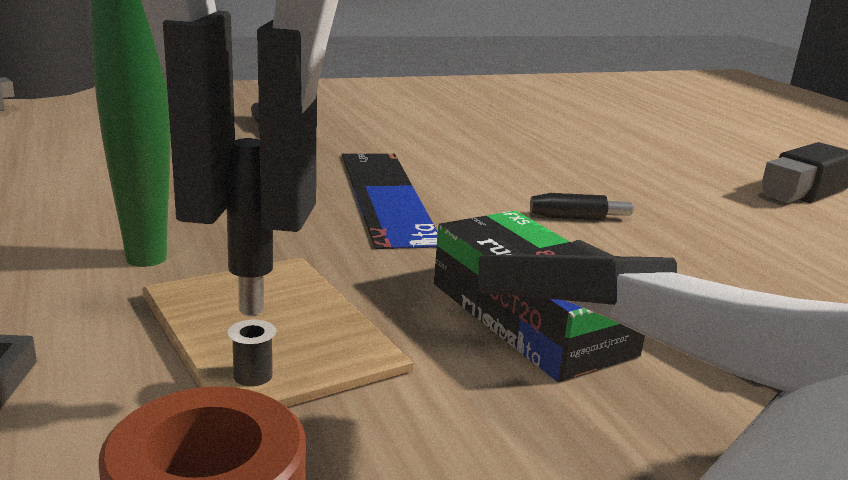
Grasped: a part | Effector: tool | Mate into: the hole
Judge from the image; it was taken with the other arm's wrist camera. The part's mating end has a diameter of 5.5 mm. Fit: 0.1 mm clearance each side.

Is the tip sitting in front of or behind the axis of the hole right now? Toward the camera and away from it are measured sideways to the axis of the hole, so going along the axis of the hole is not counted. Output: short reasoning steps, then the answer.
Tip at [251, 312], hole at [252, 331]
Gap along the axis ≈ 7.4 mm
Pushed straight in, it lands at [252, 341]
Its miss has a component of 9.4 px toward the viewer
Scale that way ≈ 2.24 px/mm
Offset = 9.4 / 2.24 = 4.2 mm
So: in front

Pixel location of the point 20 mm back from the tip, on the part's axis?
[250, 229]

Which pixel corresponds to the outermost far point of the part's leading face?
[251, 308]

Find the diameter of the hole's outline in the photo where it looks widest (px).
25

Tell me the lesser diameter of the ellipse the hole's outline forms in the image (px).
13

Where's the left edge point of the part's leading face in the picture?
[242, 312]

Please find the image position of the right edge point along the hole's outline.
[264, 331]

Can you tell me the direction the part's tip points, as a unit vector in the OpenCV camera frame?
[-0.07, 0.91, 0.40]

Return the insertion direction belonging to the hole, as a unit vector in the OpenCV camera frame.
[-0.07, 0.91, 0.40]

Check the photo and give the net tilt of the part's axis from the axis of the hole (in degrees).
0
